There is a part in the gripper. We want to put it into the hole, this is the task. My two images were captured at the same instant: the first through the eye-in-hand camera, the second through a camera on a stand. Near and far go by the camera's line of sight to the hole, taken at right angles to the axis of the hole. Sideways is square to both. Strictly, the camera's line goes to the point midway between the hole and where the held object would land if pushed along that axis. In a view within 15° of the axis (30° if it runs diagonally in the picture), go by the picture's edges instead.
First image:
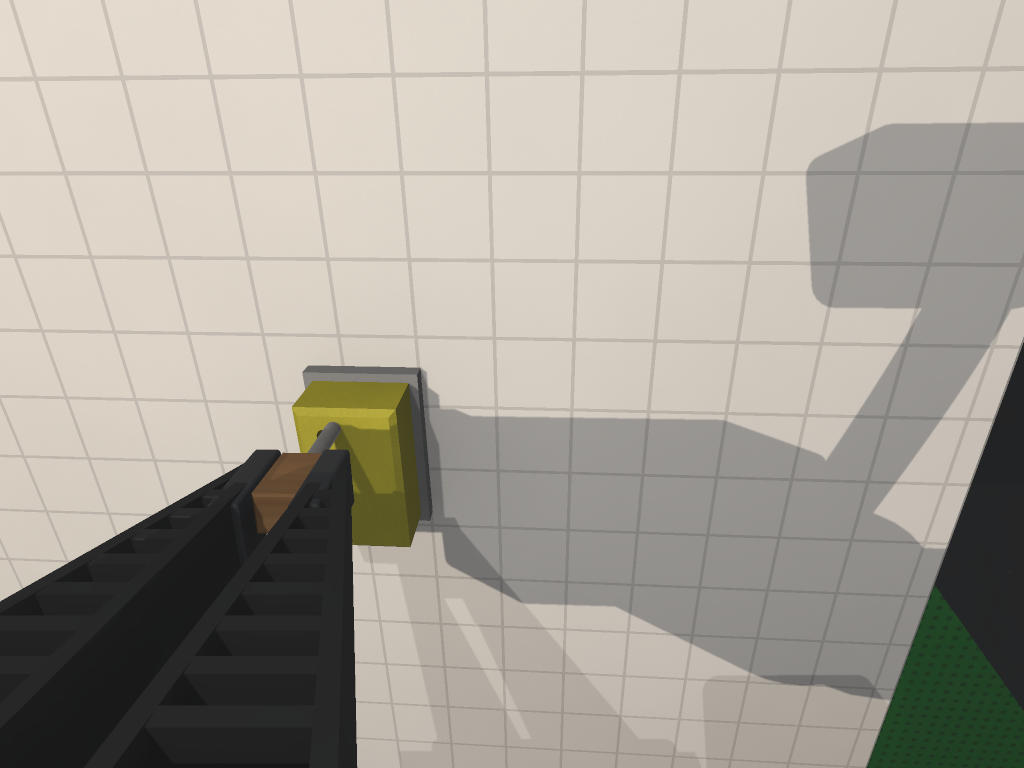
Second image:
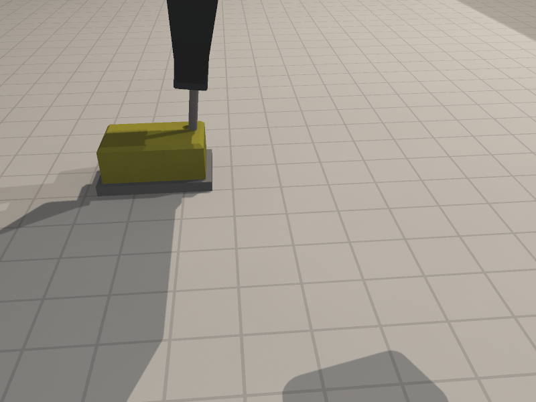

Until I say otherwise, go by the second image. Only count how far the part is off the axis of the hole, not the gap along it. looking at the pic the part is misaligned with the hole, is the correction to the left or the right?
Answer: to the left
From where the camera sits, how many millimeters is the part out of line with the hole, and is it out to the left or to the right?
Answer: 2.6 mm, to the right
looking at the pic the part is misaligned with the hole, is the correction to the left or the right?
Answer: to the left
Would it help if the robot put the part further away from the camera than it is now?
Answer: Yes
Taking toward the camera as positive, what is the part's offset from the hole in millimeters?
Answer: 3.1 mm
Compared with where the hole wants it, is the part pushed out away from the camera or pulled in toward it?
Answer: Pulled in
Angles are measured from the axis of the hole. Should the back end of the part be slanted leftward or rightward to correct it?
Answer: It should be slanted leftward.
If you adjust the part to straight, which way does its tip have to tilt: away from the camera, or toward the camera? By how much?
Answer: Toward the camera, 4 degrees
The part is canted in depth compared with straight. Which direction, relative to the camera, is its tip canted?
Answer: Away from the camera
